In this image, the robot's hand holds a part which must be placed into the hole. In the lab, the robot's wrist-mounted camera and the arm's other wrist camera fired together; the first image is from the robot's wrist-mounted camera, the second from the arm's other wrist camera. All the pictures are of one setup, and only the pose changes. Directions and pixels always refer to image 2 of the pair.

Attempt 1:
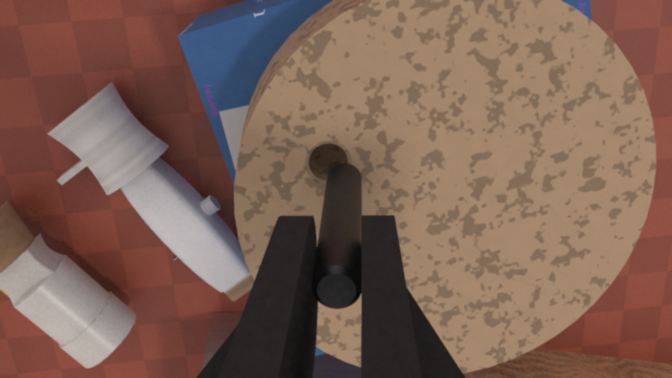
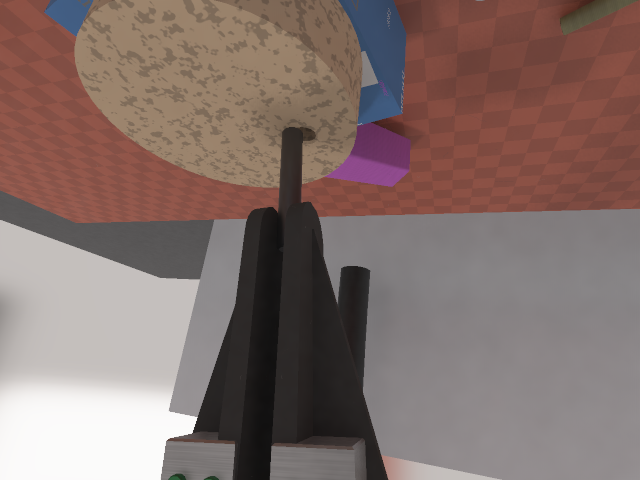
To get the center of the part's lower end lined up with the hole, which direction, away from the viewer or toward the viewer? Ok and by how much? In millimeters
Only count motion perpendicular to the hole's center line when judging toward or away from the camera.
away, 2 mm

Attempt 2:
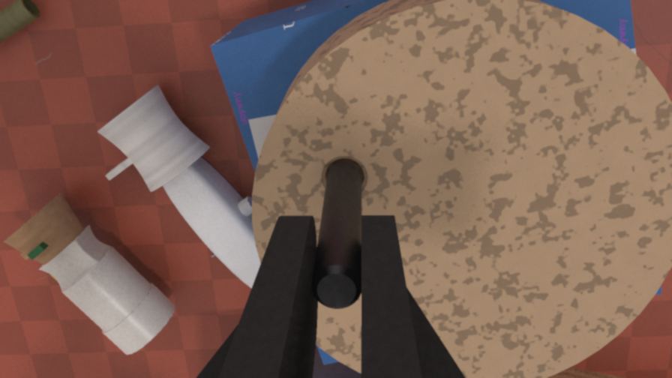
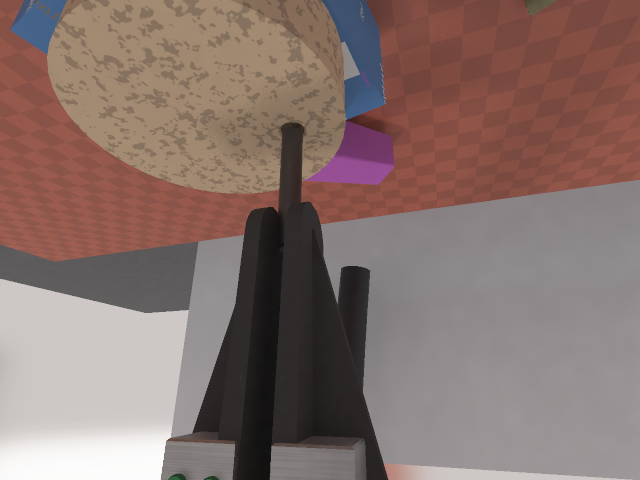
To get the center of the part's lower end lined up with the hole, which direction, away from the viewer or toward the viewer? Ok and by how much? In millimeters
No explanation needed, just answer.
0 mm

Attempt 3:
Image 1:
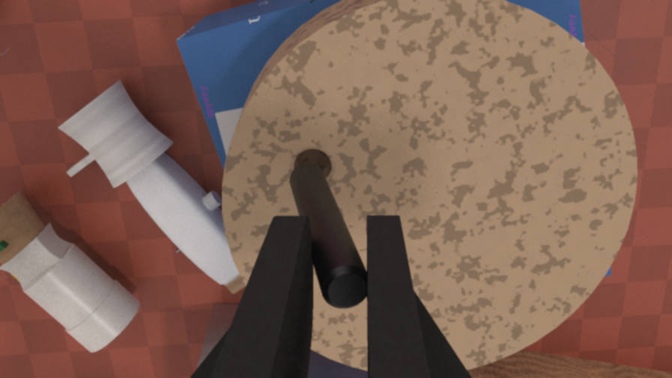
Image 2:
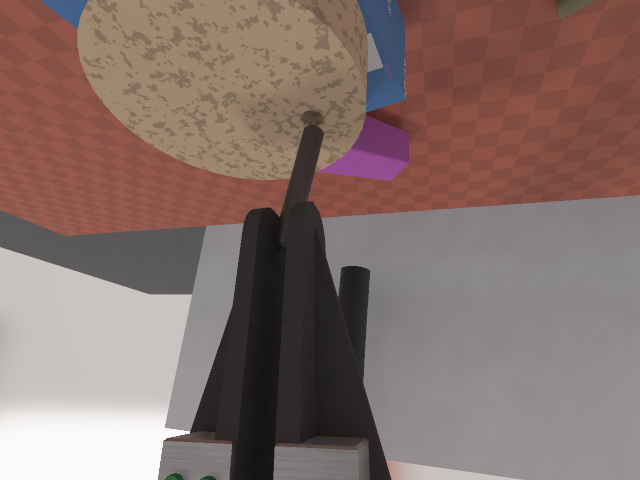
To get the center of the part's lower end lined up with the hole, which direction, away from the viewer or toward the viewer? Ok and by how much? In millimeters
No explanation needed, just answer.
away, 1 mm

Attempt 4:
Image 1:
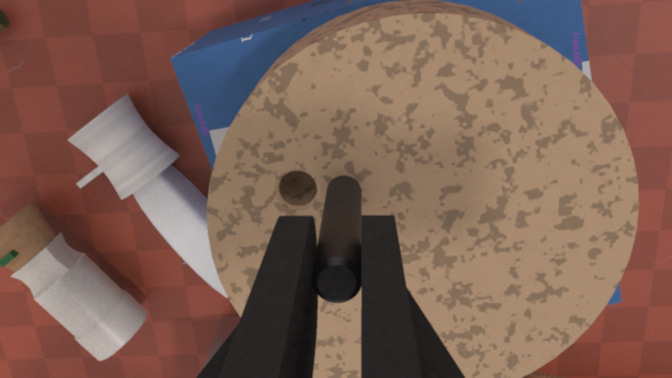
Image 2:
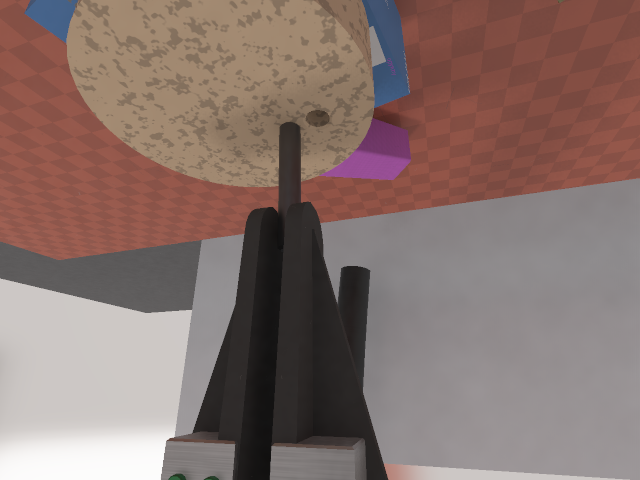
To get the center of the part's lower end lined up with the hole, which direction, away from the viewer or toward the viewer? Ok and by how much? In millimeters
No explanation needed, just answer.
toward, 3 mm

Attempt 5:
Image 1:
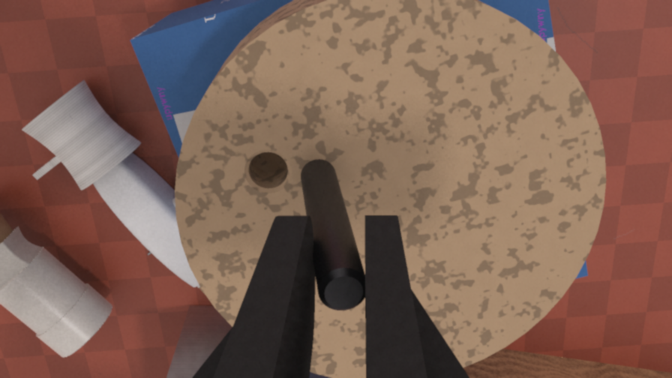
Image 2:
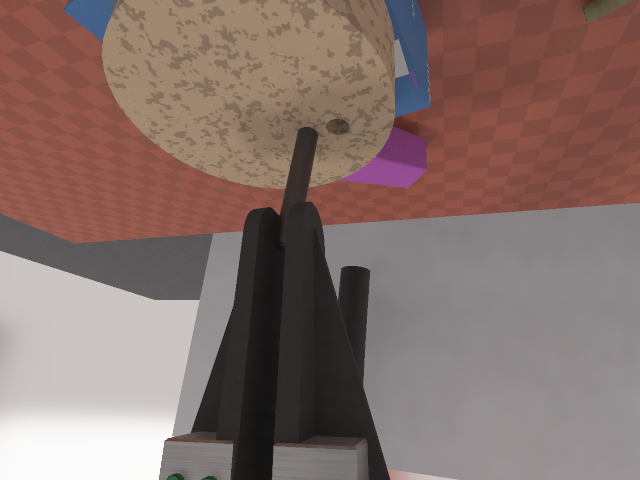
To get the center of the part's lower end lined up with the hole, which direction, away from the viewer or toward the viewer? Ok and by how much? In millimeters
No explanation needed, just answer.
toward, 3 mm
